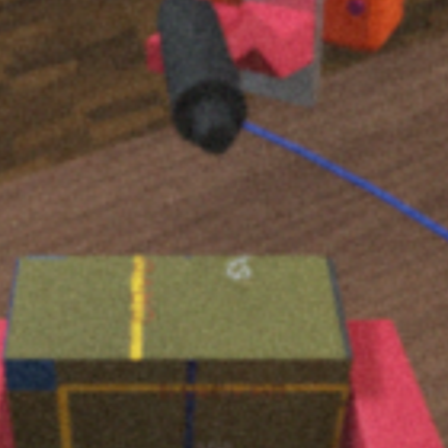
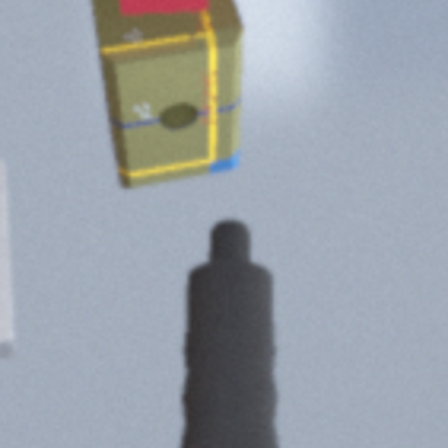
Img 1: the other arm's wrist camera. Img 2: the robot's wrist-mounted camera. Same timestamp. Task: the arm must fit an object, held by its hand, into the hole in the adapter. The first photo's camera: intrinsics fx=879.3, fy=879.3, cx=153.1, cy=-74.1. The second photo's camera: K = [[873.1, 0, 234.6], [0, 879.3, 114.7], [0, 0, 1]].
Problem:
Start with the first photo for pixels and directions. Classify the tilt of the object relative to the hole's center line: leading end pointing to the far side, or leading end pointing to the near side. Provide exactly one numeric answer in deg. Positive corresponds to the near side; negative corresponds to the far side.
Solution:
13
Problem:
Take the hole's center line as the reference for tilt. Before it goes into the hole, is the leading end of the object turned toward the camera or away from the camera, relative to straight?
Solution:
toward
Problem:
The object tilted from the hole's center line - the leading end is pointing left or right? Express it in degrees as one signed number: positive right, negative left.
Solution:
4
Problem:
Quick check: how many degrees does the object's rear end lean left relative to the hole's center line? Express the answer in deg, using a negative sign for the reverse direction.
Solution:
4
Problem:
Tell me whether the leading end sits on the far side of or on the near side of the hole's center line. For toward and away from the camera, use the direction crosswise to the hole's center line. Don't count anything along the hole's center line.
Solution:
near side
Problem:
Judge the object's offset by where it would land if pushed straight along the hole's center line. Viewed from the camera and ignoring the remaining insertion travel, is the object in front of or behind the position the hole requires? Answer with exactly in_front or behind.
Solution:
in_front
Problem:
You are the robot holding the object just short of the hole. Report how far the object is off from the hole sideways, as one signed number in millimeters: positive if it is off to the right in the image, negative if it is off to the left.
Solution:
+6.2 mm
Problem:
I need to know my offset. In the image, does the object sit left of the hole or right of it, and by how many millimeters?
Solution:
Right of it, 6.2 mm
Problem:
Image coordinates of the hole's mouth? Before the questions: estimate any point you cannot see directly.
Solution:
[185, 305]
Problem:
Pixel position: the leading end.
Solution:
[216, 140]
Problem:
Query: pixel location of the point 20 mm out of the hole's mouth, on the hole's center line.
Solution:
[181, 195]
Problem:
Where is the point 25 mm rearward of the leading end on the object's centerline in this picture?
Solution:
[199, 72]
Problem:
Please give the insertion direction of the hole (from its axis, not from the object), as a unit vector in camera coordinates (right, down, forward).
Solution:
[0.00, 0.51, -0.86]
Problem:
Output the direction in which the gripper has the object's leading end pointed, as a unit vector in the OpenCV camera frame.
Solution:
[0.06, 0.30, -0.95]
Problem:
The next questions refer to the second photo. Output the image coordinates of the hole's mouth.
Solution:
[178, 117]
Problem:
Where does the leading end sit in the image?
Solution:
[229, 227]
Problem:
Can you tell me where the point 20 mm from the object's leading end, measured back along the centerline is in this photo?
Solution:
[229, 348]
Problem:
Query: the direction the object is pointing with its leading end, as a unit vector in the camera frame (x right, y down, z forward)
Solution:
[0.00, -0.82, 0.58]
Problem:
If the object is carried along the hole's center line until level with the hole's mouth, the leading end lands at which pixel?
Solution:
[193, 93]
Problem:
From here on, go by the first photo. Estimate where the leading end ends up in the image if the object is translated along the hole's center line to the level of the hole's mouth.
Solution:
[229, 292]
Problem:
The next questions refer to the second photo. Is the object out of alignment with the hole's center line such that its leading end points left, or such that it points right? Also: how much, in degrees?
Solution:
14° right
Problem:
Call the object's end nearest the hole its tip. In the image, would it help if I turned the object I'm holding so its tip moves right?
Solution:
No
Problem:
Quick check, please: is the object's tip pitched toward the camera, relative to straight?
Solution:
Yes
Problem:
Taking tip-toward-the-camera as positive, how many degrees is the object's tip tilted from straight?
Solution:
2 degrees
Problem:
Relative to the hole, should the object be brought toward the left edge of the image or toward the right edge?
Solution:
It should be brought toward the left edge.
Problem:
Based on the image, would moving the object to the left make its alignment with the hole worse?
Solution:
No
